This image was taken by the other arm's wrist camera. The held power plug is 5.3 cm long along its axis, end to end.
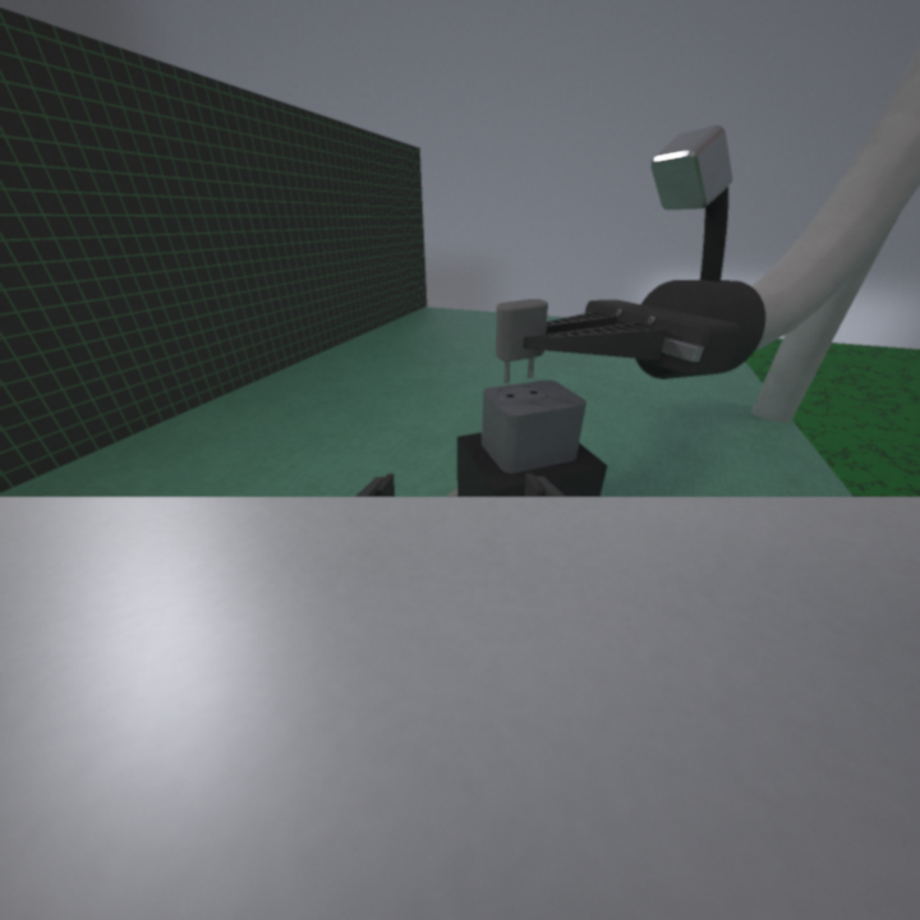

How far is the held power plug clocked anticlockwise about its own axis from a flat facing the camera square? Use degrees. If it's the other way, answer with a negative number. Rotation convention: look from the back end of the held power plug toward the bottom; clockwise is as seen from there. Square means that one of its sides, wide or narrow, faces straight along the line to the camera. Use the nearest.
+28
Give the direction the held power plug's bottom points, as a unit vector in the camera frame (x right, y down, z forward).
[0.04, 0.82, 0.58]
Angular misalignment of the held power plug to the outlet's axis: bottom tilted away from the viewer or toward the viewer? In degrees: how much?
3 degrees away
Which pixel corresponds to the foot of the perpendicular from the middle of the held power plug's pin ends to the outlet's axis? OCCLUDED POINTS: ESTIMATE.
[523, 380]
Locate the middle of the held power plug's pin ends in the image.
[518, 380]
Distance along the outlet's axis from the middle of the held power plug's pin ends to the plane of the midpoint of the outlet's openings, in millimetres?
10.7 mm
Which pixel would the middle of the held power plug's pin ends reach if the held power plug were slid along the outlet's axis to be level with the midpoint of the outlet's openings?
[517, 394]
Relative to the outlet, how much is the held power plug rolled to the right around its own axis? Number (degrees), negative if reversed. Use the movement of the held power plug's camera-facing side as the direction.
0
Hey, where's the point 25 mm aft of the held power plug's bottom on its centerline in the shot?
[520, 346]
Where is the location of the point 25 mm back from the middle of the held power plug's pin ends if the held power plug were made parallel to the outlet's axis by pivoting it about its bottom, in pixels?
[521, 345]
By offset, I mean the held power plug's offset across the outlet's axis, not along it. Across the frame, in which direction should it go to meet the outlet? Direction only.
right
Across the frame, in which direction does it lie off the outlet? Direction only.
left
